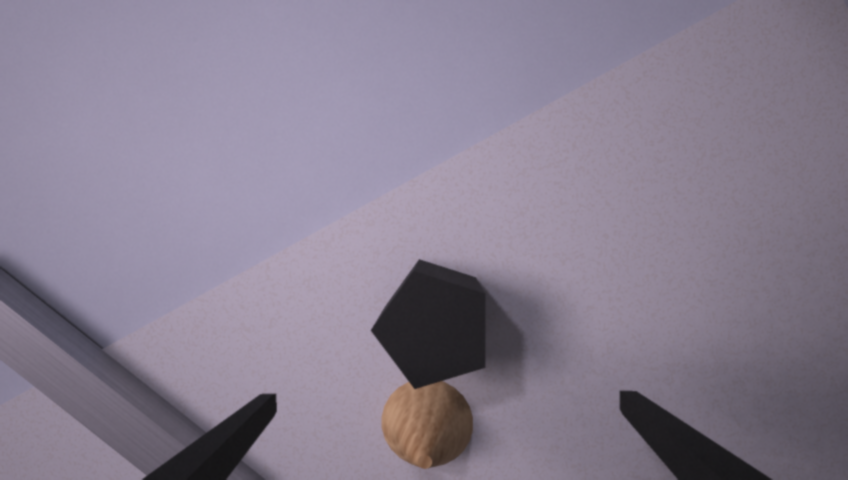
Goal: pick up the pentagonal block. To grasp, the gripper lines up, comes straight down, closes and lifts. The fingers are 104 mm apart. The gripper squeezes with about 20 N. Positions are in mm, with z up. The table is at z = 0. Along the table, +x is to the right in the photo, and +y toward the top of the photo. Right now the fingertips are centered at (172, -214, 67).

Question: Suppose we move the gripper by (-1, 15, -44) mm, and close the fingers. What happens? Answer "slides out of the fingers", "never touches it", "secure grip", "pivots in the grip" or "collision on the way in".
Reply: secure grip

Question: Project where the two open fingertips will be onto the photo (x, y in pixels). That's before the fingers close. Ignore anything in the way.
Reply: (319, 317) and (567, 312)

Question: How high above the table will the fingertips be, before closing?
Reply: 23 mm

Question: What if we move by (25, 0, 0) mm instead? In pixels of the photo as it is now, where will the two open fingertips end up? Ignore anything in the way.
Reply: (357, 403) and (707, 401)

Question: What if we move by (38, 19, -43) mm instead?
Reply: (410, 309) and (667, 305)

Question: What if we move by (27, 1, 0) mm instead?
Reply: (363, 401) and (713, 398)

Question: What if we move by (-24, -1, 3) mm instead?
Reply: (196, 409) and (540, 407)

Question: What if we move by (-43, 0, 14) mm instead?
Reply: (103, 422) and (479, 421)
